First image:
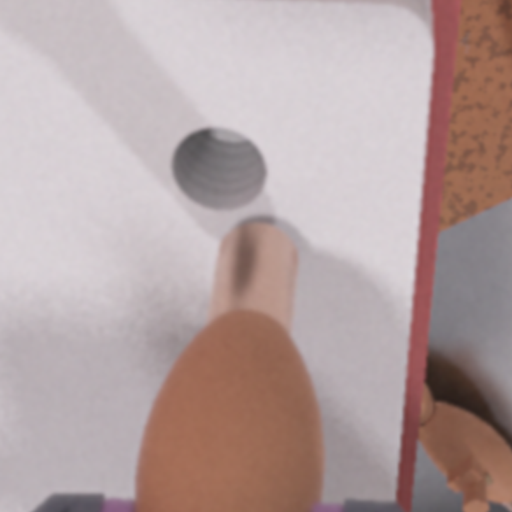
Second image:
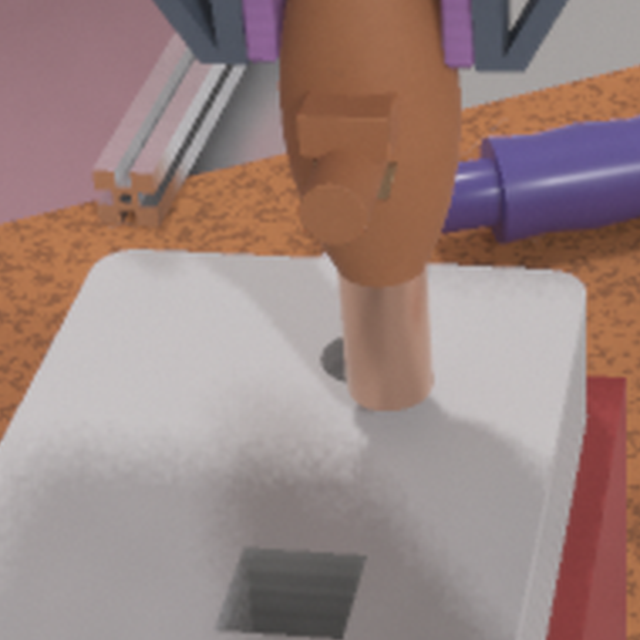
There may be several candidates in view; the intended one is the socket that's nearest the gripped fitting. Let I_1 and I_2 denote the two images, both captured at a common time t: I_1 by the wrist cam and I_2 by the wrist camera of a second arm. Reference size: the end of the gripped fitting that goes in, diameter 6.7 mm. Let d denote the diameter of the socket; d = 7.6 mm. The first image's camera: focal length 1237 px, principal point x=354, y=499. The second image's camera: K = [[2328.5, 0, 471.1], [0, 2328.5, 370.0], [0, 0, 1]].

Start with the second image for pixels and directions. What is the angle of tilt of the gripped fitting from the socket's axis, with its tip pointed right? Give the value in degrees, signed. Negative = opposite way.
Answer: 0
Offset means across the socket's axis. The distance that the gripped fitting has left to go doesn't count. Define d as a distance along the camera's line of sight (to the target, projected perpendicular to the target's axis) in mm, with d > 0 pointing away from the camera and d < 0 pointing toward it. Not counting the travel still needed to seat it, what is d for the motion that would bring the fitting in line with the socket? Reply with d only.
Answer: 7
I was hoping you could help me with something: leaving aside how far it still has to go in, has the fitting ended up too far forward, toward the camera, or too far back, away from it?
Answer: forward
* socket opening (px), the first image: x=219, y=170
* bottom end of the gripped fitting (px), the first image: x=258, y=255
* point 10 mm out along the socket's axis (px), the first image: x=206, y=245
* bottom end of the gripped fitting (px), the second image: x=390, y=387
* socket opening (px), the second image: x=368, y=356
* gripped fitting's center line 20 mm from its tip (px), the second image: x=374, y=158
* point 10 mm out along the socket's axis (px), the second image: x=360, y=249
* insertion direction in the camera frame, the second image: [0.04, 0.82, 0.57]
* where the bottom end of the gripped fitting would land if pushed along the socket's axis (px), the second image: x=392, y=408
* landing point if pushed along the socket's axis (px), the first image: x=260, y=241
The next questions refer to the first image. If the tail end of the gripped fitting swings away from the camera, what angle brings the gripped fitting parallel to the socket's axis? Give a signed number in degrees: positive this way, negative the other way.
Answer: 0
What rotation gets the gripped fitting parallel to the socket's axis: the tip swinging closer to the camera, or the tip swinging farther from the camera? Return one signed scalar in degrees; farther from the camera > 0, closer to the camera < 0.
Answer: 0
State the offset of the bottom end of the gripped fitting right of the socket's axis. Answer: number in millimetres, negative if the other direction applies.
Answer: 4
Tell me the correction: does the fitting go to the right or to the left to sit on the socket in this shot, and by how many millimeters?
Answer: To the left, 4 millimeters
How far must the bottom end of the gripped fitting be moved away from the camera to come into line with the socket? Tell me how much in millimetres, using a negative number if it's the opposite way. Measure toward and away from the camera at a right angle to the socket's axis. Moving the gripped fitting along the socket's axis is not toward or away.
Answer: -6
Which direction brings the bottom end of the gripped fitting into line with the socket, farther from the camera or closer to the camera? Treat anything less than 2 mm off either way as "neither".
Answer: closer
